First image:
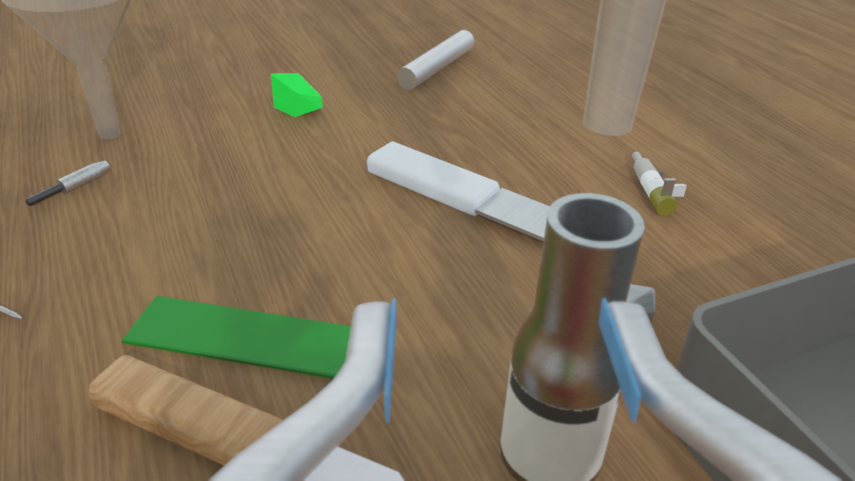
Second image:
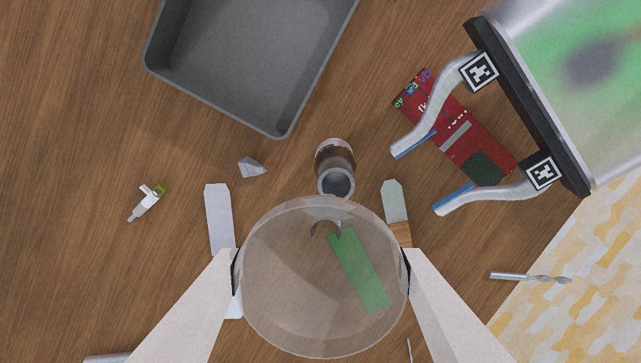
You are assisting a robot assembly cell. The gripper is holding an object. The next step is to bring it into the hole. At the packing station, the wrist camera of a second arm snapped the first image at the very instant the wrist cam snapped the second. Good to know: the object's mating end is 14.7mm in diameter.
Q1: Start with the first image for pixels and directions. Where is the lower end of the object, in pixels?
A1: (607, 124)

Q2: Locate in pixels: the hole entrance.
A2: (595, 219)

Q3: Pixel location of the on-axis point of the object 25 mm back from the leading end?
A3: (628, 22)

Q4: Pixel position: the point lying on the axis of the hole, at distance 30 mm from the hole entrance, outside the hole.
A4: (615, 112)

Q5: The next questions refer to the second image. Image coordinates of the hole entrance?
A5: (336, 185)

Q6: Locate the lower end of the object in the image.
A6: (329, 202)

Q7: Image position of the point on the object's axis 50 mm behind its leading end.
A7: (325, 238)

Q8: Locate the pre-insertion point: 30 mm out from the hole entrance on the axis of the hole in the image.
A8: (337, 200)

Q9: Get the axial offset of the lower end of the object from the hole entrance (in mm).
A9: 24.0 mm

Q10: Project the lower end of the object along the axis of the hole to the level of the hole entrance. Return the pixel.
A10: (329, 190)

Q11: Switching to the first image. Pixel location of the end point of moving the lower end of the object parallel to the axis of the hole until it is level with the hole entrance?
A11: (592, 206)

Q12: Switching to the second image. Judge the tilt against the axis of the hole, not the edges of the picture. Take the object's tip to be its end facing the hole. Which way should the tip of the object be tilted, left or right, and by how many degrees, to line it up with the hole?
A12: Left, 2.1 degrees

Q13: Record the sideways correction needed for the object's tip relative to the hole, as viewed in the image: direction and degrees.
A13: Left, 2.1°

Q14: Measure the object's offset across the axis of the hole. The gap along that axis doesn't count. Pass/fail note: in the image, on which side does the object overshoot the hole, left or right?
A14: Left

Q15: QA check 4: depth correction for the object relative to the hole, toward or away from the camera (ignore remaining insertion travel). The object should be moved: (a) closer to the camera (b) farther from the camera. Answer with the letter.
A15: a

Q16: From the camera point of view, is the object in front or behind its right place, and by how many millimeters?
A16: Behind, 3.3 mm
